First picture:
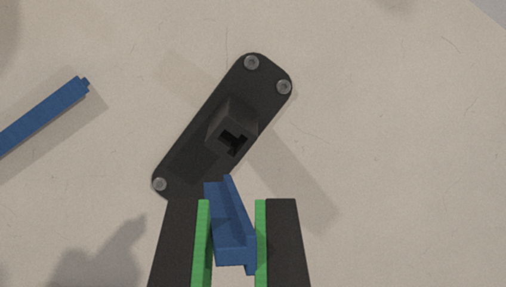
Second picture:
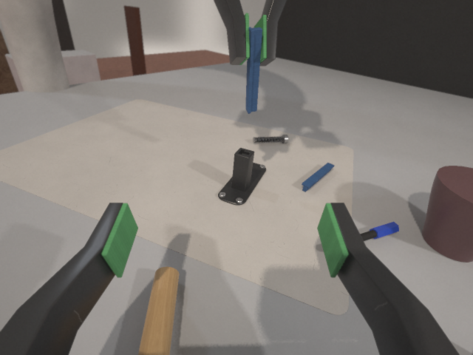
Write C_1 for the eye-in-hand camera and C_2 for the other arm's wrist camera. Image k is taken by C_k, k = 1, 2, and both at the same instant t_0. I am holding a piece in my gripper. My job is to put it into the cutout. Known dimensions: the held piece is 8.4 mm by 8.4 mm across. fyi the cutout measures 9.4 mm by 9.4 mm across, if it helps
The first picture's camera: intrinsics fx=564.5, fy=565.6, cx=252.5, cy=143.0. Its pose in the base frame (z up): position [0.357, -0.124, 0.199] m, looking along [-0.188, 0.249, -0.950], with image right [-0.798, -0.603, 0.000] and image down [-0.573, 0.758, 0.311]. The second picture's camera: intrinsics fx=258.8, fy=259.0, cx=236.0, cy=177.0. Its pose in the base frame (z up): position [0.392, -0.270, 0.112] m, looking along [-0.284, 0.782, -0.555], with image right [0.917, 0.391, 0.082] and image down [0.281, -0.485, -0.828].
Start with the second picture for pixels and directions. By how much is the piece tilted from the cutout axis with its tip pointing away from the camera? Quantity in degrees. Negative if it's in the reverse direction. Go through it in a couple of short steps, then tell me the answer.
If it were straight, the piece would be seen about 71° from end-on
It's seen about 59° from end-on
Its rear end leans 71 - 59 = 12° closer to the camera, so its tip points farther from the camera
Answer: 12

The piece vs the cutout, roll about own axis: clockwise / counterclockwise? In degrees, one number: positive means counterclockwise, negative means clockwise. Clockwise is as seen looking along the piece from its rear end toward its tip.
37

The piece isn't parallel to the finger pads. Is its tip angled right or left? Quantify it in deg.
7° right

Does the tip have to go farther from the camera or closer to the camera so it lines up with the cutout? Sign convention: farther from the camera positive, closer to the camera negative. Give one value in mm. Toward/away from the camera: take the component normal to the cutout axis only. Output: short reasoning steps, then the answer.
The second picture: tip at (251, 110), cutout at (244, 152)
The first picture: tip at (217, 187), cutout at (230, 141)
Let g be the gap along the axis, d the offset away from the second picture's camera, and s the offset to the right in the second picture
s ≈ 1.9 mm
In the second picture it looks 35.8 mm out along the axis: 0.88 g + 0.47 d = 35.8
In the first picture it looks 14.8 mm out along the axis: 0.31 g + 0.93 d - 0.19 s = 14.8
Solving: g = 38.9 mm, d = 3.3 mm
Answer: -3.3
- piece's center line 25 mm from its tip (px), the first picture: (222, 208)
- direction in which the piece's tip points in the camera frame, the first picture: [-0.12, -0.14, 0.98]
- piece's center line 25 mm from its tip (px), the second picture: (252, 82)
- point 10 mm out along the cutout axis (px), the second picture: (245, 142)
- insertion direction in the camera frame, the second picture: [-0.08, 0.83, 0.55]
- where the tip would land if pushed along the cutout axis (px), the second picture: (246, 151)
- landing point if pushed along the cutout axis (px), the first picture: (223, 147)

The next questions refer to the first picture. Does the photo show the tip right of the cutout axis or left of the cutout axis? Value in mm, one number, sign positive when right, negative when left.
-2.4

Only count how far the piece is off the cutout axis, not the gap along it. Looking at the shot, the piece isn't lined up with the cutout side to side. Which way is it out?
Left

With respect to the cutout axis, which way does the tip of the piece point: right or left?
left
